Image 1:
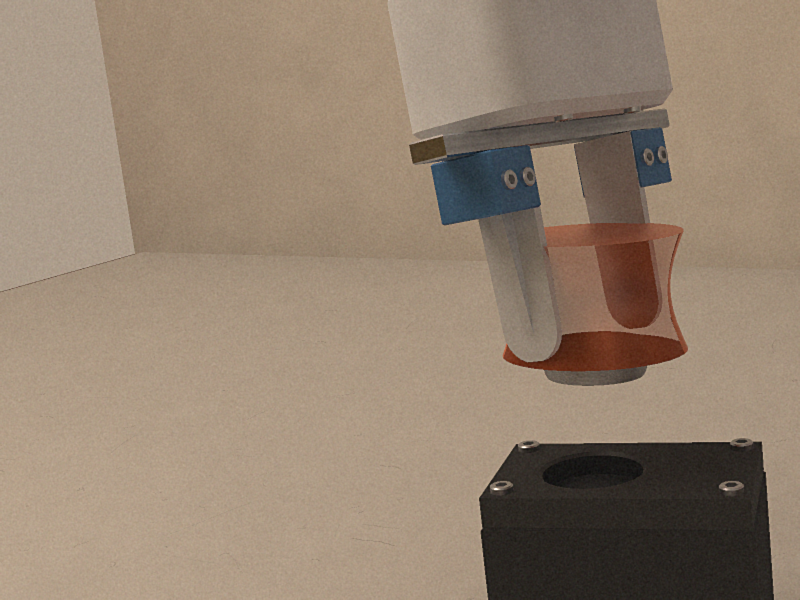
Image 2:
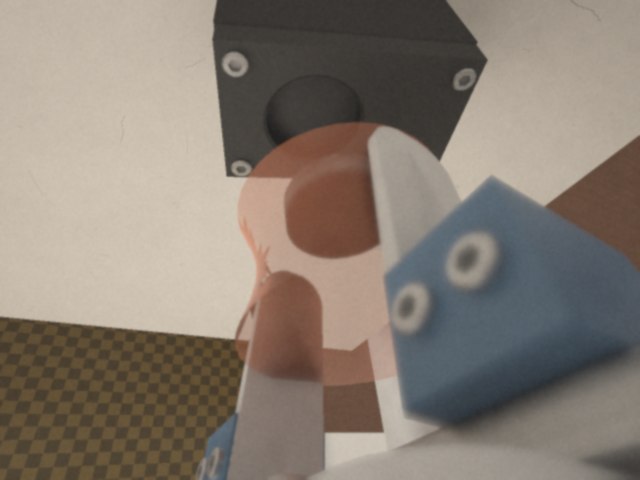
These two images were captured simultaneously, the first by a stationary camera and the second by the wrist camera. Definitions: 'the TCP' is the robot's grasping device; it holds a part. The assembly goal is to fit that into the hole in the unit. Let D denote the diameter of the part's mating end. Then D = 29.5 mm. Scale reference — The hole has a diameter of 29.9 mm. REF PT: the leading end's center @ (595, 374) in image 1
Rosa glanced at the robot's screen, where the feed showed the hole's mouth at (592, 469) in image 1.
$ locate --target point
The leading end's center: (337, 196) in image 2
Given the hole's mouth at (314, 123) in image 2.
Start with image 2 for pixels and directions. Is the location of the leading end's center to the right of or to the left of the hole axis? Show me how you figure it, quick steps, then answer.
Leading end at (337, 196), hole at (314, 123)
Gap along the axis ≈ 29.8 mm
Pushed straight in, it lands at (325, 129)
Its miss has a component of 10.5 px to the right
Scale that way ≈ 3.15 px/mm
Offset = 10.5 / 3.15 = 3.3 mm
Answer: right

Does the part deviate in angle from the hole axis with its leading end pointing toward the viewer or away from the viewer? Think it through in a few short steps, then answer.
If it were straight, the part would be seen about 46° from end-on
It's seen about 43° from end-on
Its back end leans 46 - 43 = 3° toward the viewer, so its leading end points away from the viewer
Answer: away

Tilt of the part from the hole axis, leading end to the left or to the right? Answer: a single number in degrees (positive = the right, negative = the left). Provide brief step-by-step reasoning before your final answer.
Leading end at (337, 196)
30 mm back along its center line: (359, 287)
If it were straight, that would be at (354, 292)
The difference has a component of 6.1 px to the right
At about 4.53 px/mm, that's 6.1 / 4.53 = 1.3 mm
Its back end leans asin(1.3 / 30) = 2° that way, so its leading end points to the left
Answer: -2

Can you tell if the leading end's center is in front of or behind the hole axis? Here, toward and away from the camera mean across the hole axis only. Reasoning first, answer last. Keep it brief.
Image 2: leading end at (337, 196), hole at (314, 123)
Image 1: leading end at (595, 374), hole at (592, 469)
Let g be the gap along the axis, d the offset away from image 2's camera, and s the offset to the right in image 2
s ≈ 3.3 mm
In image 2 it looks 19.7 mm out along the axis: 0.58 g + 0.82 d - 0.02 s = 19.7
In image 1 it looks 27.1 mm out along the axis: 0.94 g - 0.34 d + 0.02 s = 27.1
Solving: g = 29.8 mm, d = 3.0 mm
Answer: behind
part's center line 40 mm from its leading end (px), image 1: (589, 238)
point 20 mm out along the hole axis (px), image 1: (586, 405)
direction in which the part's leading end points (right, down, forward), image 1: [0.07, 0.99, 0.16]
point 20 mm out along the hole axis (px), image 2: (320, 165)
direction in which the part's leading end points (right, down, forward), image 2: [-0.13, -0.74, 0.66]
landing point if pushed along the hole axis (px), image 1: (604, 471)
